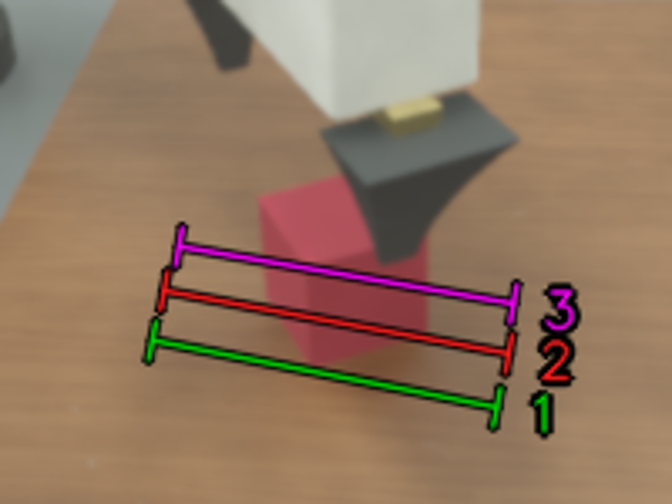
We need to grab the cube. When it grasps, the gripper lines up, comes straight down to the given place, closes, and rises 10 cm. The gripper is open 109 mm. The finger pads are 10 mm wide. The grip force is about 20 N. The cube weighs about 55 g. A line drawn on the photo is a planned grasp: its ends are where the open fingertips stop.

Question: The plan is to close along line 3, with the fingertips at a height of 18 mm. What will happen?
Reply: It's held firmly, and lifts cleanly.
